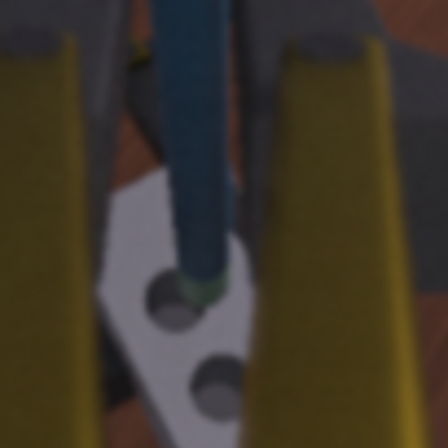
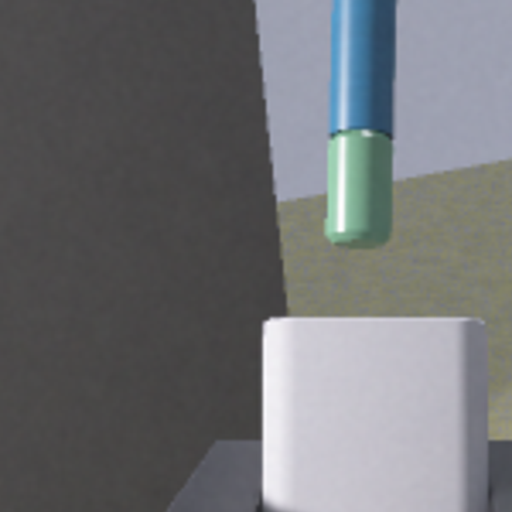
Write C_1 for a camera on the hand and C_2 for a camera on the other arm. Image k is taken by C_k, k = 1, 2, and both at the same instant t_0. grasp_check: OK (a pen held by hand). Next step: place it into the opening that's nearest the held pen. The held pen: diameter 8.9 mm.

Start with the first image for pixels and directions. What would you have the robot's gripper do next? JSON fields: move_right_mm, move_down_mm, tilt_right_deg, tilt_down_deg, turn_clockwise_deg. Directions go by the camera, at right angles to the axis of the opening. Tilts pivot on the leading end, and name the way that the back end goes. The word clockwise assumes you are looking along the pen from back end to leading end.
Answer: {"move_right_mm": -4.8, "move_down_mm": -0.7, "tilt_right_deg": 2, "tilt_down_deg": 1, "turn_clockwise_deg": 0}
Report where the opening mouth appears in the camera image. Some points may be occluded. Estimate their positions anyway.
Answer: (176, 299)
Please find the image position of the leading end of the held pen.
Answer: (204, 282)
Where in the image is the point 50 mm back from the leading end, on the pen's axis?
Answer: (198, 179)
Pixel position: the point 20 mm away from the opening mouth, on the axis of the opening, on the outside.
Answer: (176, 268)
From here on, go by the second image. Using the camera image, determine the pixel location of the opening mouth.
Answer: (387, 343)
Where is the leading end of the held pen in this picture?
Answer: (358, 244)
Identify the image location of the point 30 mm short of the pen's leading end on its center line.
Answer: (363, 28)
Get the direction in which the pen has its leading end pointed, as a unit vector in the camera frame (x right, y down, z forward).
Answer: [-0.02, 1.00, -0.04]
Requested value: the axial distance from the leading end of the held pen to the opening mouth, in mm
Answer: 14.2 mm
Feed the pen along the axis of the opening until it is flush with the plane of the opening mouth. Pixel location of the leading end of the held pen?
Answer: (358, 346)
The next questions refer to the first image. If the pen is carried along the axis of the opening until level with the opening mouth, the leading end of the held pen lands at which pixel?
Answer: (202, 304)
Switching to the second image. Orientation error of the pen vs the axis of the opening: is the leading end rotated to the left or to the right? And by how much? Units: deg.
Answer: Left, 1°
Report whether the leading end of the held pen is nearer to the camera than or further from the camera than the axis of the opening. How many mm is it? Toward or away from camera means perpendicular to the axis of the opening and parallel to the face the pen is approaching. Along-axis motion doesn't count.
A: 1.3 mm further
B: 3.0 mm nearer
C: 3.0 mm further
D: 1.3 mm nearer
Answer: C
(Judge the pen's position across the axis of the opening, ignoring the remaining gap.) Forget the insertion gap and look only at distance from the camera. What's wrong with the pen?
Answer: Too far from the camera.
